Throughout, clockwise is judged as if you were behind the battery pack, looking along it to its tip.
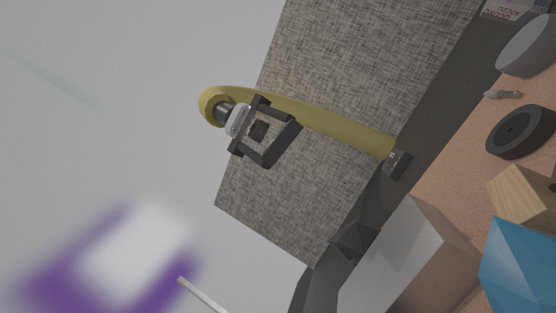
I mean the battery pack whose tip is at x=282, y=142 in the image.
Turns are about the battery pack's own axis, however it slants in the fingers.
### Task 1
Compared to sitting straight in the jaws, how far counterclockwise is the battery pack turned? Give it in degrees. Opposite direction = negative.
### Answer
11.2
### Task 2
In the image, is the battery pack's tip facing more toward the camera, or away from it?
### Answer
toward
